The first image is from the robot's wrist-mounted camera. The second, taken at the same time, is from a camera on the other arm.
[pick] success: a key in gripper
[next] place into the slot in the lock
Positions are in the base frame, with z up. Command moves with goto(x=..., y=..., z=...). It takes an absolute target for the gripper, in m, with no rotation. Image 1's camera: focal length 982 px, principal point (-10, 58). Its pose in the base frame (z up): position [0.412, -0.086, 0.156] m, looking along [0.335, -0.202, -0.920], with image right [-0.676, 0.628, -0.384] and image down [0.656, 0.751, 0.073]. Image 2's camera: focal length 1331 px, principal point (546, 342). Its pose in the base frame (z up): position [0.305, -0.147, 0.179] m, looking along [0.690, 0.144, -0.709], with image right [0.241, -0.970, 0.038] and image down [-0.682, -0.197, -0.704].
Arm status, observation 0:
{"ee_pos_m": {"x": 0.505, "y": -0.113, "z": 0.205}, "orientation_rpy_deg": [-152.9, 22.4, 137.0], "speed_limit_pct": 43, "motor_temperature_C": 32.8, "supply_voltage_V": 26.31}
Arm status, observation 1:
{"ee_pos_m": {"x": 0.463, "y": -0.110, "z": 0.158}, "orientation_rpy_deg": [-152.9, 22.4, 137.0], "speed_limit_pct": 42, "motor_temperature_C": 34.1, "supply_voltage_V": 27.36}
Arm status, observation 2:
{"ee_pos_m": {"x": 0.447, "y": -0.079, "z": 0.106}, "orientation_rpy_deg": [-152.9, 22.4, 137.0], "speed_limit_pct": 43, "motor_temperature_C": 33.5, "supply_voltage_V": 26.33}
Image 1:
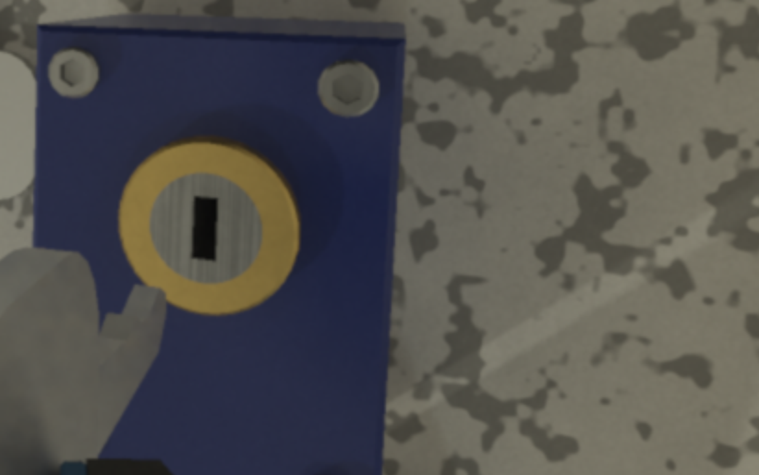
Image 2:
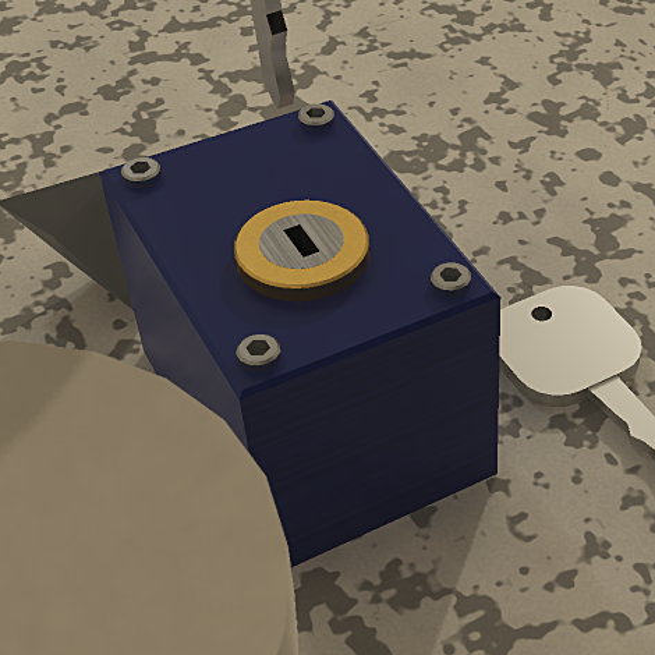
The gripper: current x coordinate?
0.447 m
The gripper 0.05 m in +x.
goto(x=0.497, y=-0.079, z=0.106)
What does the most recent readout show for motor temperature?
33.5 C
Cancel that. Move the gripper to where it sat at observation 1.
goto(x=0.463, y=-0.110, z=0.158)
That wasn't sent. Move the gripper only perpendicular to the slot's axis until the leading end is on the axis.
goto(x=0.446, y=-0.080, z=0.106)
